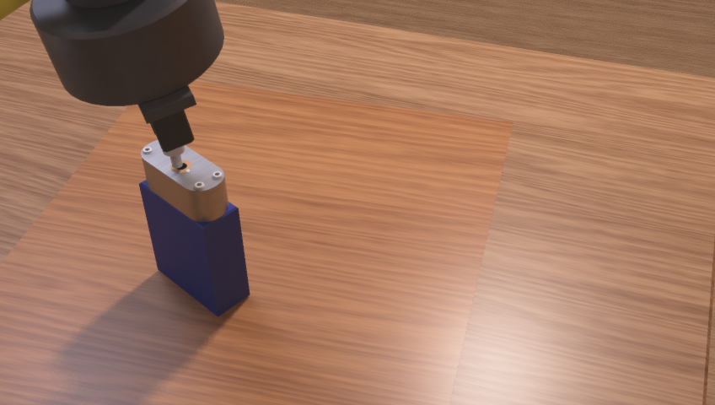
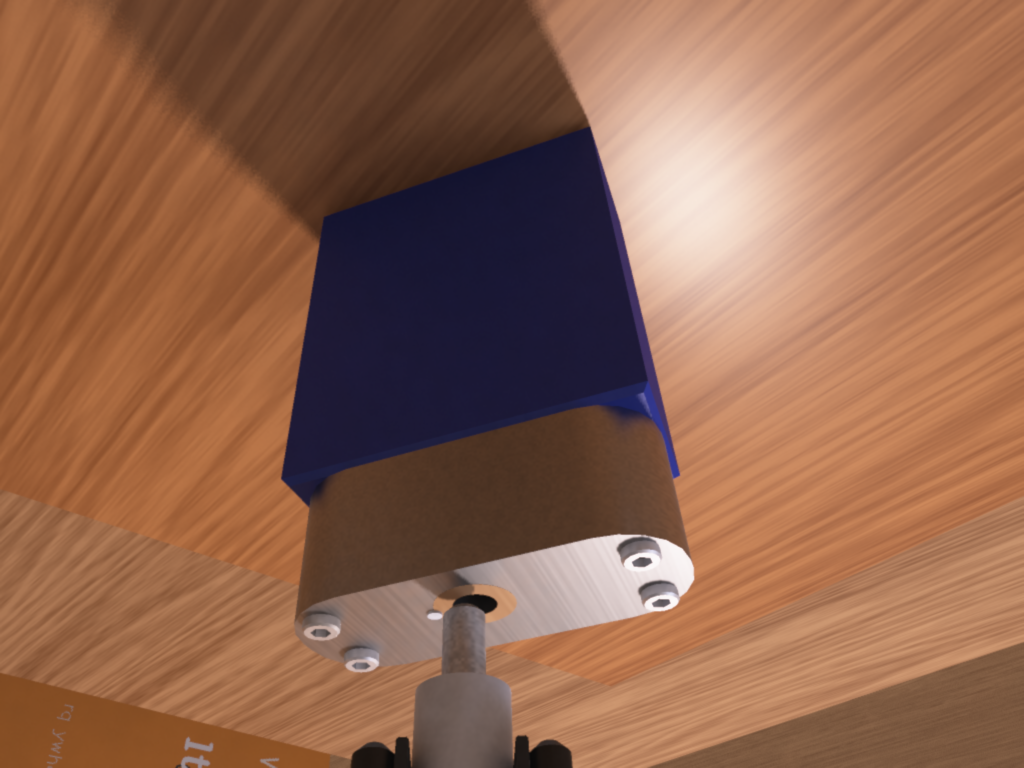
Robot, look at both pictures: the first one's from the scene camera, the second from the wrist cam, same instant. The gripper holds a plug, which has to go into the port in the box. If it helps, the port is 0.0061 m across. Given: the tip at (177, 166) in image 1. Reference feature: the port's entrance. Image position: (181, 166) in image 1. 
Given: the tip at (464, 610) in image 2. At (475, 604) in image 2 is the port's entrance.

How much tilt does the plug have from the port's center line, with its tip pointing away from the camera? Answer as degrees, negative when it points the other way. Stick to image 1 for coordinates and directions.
2
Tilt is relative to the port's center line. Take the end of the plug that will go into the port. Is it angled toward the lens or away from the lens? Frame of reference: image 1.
Away from the lens
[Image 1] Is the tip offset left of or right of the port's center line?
left
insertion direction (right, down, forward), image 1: [0.02, 0.77, 0.64]
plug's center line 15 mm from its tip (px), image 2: (462, 726)
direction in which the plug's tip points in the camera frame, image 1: [0.03, 0.74, 0.67]
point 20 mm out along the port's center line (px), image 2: (479, 760)
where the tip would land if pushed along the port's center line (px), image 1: (178, 169)
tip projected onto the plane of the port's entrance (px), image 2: (464, 597)
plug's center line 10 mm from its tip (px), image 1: (174, 151)
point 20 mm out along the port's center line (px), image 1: (175, 135)
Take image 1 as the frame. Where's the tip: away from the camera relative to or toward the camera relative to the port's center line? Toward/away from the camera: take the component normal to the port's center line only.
toward
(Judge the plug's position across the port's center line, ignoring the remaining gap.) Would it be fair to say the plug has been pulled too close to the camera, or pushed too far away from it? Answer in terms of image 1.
pulled
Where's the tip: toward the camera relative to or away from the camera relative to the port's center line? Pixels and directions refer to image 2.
toward
